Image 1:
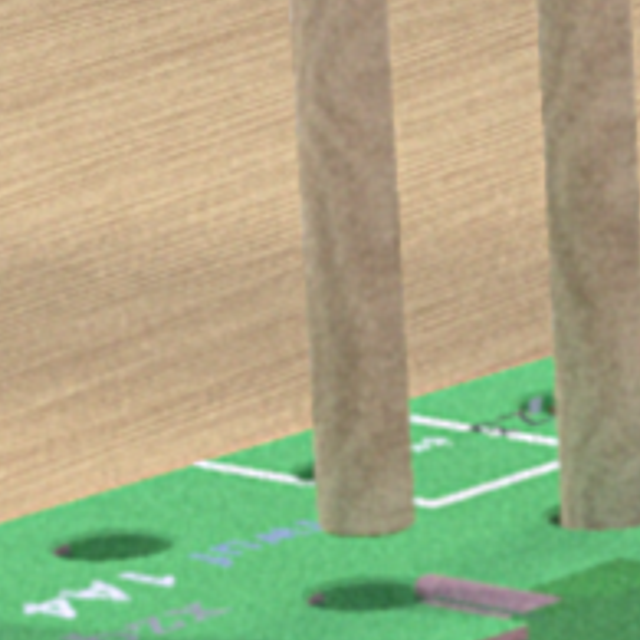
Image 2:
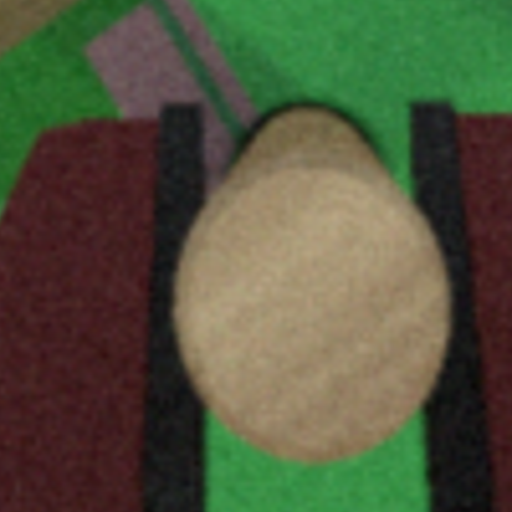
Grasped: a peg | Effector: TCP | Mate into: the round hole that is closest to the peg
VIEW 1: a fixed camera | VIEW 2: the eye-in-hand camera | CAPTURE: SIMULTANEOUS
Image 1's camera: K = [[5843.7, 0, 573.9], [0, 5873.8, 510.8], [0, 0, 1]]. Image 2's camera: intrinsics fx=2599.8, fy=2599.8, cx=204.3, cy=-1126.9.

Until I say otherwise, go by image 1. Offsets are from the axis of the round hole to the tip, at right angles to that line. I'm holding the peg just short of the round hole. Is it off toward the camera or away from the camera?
It's off toward the camera.
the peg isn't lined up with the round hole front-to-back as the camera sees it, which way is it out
forward, toward the camera
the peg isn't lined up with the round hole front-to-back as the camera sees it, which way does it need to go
back, away from the camera
